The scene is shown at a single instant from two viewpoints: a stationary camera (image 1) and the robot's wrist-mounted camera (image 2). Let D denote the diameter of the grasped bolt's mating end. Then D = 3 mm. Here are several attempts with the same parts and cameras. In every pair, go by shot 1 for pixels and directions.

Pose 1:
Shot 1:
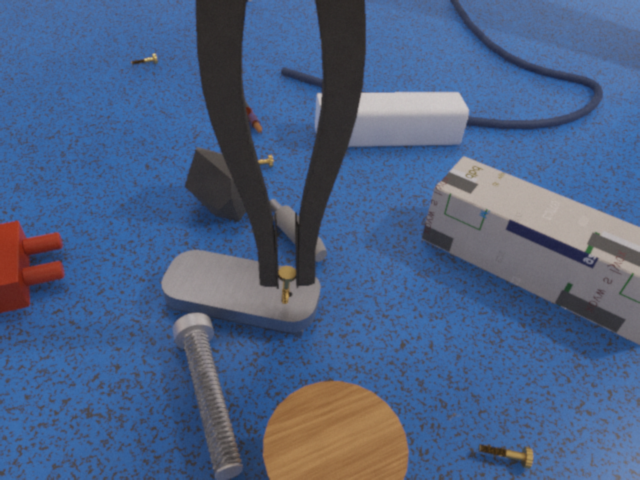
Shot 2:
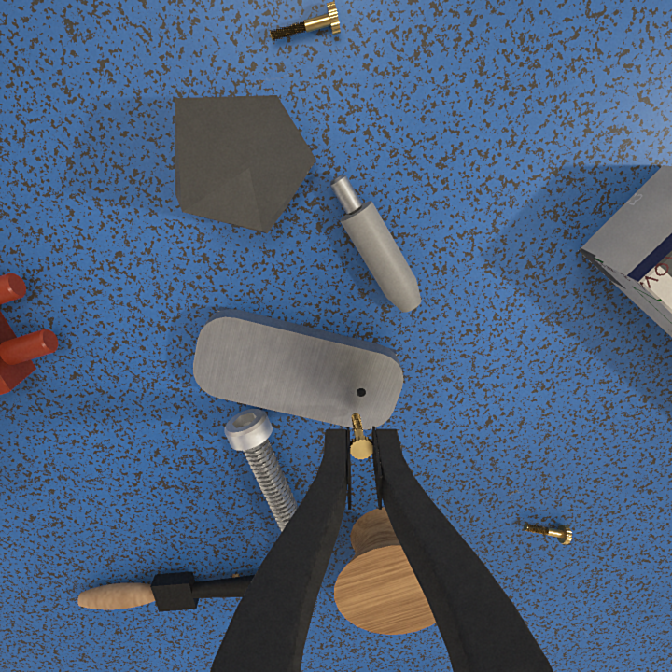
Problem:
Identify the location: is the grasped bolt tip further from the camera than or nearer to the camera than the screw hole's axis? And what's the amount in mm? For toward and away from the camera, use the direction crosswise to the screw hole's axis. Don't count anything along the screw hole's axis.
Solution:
7.1 mm nearer

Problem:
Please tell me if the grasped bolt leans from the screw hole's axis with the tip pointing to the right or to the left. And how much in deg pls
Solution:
3° left

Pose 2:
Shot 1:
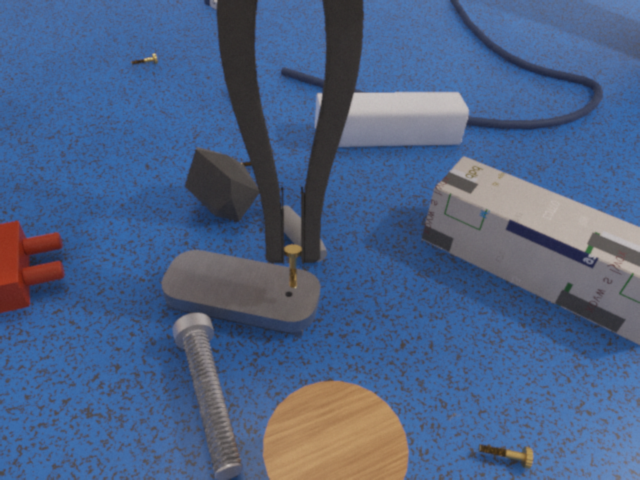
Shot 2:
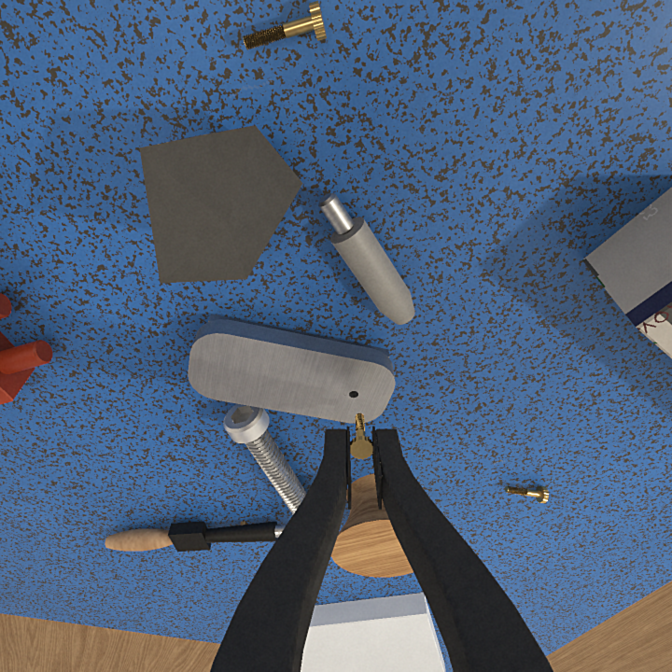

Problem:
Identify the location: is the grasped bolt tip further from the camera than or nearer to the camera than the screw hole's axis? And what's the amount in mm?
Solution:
2.3 mm nearer

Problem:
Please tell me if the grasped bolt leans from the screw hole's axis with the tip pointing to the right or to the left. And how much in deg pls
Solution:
1° right
